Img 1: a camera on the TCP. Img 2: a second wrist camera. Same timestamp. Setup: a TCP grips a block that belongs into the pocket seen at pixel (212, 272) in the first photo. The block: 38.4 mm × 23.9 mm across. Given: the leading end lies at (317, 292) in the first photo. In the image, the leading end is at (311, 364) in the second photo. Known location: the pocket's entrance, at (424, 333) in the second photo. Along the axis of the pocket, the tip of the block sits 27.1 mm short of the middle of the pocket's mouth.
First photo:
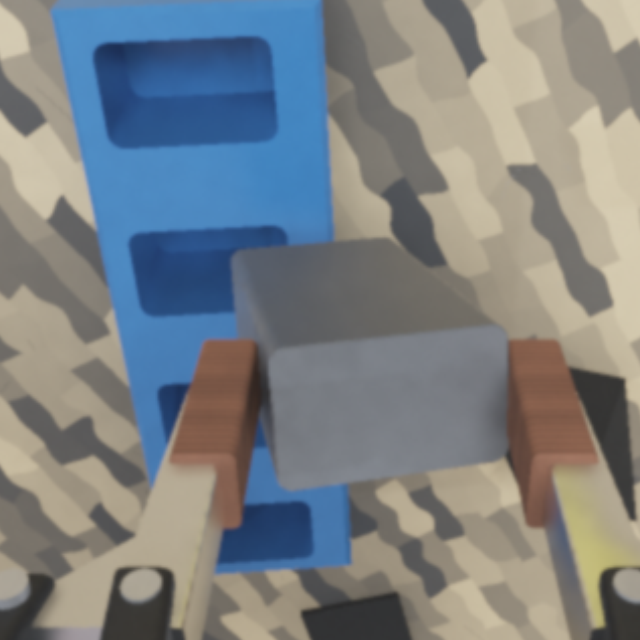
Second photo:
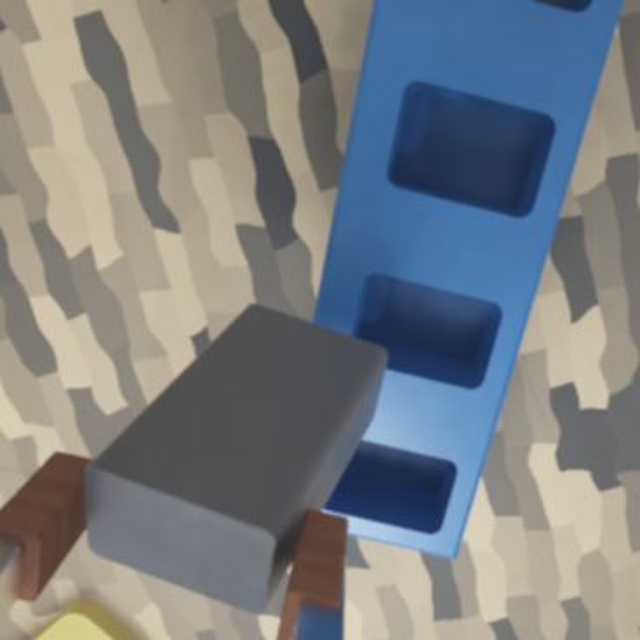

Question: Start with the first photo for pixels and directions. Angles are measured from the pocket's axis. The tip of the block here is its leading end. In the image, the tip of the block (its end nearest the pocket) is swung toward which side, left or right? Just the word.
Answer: left

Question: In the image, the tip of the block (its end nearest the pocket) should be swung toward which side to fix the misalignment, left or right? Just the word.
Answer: right

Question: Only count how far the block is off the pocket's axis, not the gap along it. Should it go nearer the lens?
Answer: No

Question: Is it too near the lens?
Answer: Yes

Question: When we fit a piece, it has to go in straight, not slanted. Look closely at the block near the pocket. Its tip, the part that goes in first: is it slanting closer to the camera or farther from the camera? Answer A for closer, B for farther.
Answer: B

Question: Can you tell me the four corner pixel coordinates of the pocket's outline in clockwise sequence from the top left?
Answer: (125, 233), (286, 224), (293, 309), (142, 317)

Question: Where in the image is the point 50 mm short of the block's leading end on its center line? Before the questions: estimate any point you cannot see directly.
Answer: (363, 361)

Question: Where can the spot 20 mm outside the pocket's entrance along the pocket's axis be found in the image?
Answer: (205, 315)

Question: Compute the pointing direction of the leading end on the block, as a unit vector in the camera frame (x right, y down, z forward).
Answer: [-0.22, -0.23, 0.95]

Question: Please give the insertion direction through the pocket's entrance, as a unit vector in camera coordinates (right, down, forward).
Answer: [-0.06, -0.53, 0.85]

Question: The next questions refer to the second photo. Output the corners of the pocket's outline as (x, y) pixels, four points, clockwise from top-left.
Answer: (365, 270), (505, 305), (480, 392), (346, 359)

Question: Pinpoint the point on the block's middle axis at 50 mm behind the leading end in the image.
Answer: (228, 475)

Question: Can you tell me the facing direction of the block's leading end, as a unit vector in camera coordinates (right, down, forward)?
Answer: [0.28, -0.60, 0.75]

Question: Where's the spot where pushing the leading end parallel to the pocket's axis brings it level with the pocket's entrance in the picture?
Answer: (325, 341)

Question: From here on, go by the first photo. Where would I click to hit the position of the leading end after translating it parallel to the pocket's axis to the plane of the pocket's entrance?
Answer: (315, 235)

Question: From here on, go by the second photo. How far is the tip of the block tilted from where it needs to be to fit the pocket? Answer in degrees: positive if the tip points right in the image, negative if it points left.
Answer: +13°
